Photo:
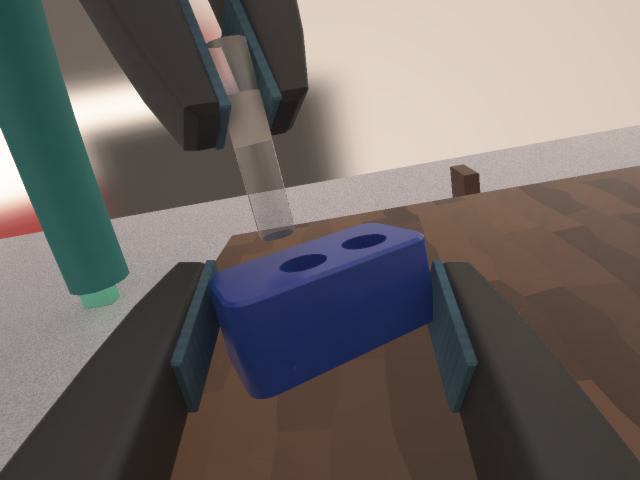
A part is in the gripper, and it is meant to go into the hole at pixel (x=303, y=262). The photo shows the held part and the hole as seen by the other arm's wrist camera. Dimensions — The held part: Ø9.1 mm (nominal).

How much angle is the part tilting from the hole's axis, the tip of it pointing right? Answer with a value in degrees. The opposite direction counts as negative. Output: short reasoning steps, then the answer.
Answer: Tip at [278, 235]
30 mm back along its center line: [244, 112]
If it were straight, that would be at [248, 112]
The difference has a component of 3.5 px left
At about 4.37 px/mm, that's 3.5 / 4.37 = 0.8 mm
Its back end leans asin(0.8 / 30) = 2° that way, so its tip points right
=> +2

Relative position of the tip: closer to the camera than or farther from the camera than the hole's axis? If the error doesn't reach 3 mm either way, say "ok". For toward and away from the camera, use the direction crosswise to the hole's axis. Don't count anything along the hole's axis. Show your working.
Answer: Tip at [278, 235], hole at [303, 262]
Gap along the axis ≈ 6.2 mm
Pushed straight in, it lands at [283, 258]
Its miss has a component of 8.6 px farther from the camera
Scale that way ≈ 1.19 px/mm
Offset = 8.6 / 1.19 = 7.2 mm
=> Farther

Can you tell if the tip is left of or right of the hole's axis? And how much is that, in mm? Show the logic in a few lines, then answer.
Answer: Tip at [278, 235], hole at [303, 262]
Gap along the axis ≈ 6.2 mm
Pushed straight in, it lands at [283, 258]
Its miss has a component of 17.9 px left
Scale that way ≈ 4.12 px/mm
Offset = 17.9 / 4.12 = 4.3 mm
=> 4.3 mm left

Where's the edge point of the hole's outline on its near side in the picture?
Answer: [305, 270]

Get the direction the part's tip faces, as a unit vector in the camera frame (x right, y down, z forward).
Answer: [0.23, 0.94, 0.24]
